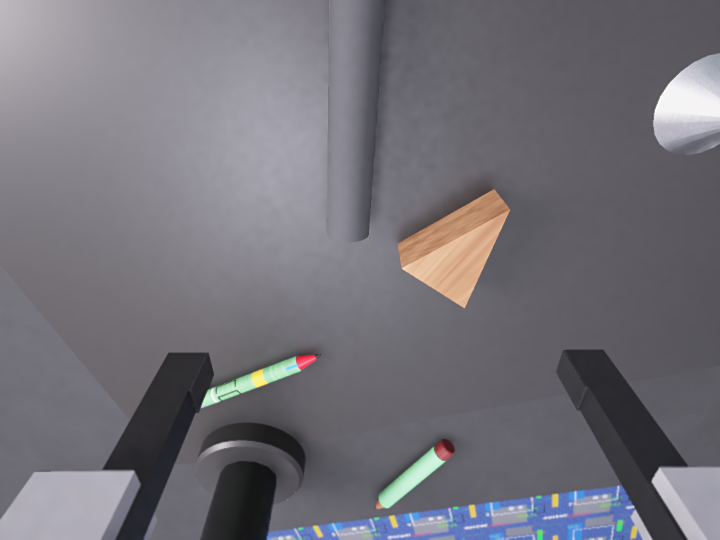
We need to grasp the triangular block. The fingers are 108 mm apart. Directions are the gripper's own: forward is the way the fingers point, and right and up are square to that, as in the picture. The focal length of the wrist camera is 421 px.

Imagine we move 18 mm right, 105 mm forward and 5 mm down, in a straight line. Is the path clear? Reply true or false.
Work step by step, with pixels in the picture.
Path of the gripper's tip: (385, 362) to (408, 229)
Height above the table: 132 mm to 27 mm
Nothing is in the way.
Answer: true

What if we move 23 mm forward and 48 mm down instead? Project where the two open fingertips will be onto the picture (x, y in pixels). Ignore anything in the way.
(250, 409) and (509, 407)

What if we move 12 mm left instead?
(174, 363) and (521, 361)

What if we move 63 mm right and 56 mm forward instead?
(400, 269) and (656, 267)

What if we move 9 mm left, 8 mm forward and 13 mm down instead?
(199, 374) and (513, 372)

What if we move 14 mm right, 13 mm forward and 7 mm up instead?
(261, 319) and (589, 316)

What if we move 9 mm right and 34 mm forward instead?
(263, 299) and (546, 297)

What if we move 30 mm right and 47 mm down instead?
(317, 458) and (610, 456)

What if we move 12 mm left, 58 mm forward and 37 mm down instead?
(238, 335) and (465, 333)
